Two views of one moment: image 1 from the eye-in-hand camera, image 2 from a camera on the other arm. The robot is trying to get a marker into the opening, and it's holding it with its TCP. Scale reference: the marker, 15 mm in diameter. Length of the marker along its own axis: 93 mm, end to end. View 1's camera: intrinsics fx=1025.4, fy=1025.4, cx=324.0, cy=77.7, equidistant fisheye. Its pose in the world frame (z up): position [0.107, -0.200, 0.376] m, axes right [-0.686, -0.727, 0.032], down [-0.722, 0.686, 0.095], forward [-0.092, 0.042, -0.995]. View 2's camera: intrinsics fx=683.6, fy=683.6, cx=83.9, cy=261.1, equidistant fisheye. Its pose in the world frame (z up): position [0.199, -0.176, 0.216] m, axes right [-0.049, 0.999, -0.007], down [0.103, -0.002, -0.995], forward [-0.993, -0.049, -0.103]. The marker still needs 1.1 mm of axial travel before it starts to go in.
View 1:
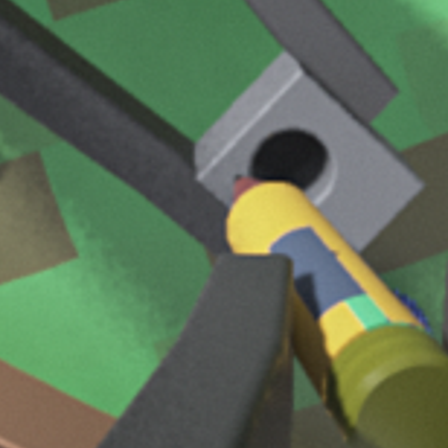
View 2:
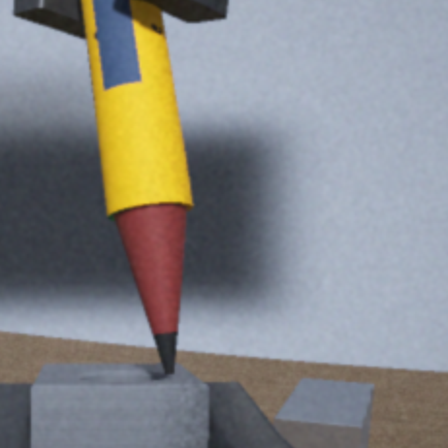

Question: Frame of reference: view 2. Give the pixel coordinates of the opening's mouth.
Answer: x=120, y=375
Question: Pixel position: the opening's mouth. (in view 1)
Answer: x=292, y=170
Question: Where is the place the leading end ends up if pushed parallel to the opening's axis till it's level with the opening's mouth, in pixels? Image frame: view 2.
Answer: x=169, y=380
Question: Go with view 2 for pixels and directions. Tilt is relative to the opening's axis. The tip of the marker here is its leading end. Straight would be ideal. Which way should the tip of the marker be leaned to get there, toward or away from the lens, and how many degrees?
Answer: Away from the lens, 5.5°
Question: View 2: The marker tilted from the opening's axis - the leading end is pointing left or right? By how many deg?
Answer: Right, 6.7 degrees
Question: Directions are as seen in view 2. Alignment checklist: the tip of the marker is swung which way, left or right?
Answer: right
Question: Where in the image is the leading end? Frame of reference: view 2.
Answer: x=169, y=374
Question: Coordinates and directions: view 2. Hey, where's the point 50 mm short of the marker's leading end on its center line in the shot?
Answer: x=134, y=96
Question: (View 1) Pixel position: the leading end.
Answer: x=238, y=178
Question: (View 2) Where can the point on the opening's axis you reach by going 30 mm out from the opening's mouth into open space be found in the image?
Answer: x=120, y=209
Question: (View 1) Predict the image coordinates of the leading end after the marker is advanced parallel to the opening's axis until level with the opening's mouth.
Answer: x=237, y=176
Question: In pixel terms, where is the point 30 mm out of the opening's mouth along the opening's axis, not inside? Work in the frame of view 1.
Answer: x=311, y=222
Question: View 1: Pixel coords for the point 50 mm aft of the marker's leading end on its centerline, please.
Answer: x=308, y=275
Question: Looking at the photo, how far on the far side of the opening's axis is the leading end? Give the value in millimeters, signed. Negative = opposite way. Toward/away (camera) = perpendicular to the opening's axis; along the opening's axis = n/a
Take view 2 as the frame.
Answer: -6.2
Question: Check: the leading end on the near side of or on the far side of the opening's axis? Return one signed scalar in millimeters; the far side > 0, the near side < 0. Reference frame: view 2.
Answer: -6.2
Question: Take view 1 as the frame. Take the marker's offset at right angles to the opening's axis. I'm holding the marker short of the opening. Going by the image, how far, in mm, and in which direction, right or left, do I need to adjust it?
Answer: 10.4 mm, right
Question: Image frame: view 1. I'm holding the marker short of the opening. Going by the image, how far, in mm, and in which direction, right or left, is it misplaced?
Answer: 10.4 mm, left
